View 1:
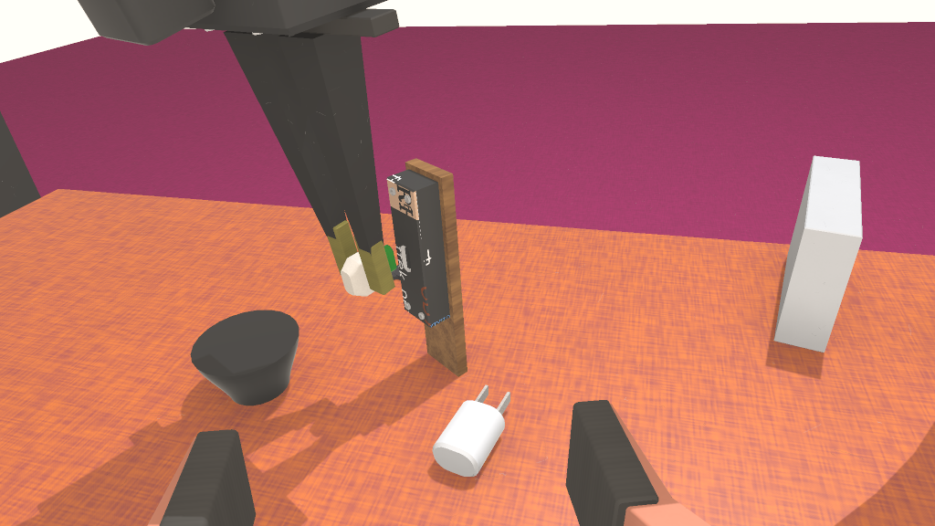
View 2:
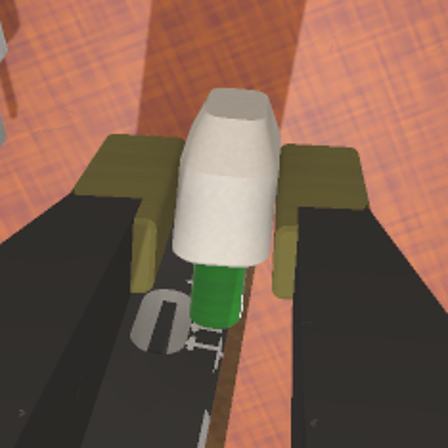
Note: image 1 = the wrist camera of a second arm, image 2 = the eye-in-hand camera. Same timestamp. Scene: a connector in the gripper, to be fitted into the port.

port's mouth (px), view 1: [405, 259]
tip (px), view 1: [391, 257]
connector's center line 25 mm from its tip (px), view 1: [352, 280]
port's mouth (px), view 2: [163, 320]
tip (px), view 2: [217, 301]
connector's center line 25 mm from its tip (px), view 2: [235, 126]
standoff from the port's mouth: 4.6 mm
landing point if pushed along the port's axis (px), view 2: [210, 331]
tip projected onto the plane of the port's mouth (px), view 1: [398, 253]
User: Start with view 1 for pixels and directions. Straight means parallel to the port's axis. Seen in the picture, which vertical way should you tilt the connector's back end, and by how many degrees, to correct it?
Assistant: Up, 6°
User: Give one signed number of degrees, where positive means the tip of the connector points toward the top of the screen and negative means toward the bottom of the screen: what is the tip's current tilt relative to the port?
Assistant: 6
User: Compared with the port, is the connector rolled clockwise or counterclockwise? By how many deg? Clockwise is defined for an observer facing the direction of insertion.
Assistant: counterclockwise, 2 degrees
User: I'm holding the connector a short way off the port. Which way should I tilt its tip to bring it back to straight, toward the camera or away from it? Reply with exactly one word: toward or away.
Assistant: toward
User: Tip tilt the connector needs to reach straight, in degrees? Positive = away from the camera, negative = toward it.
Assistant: -3°
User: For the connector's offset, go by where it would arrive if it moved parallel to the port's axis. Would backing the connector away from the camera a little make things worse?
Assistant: Yes
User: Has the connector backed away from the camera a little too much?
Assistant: Yes
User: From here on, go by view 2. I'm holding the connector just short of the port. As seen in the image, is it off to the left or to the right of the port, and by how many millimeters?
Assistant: To the right, 6.5 mm
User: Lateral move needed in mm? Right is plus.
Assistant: -6.5 mm
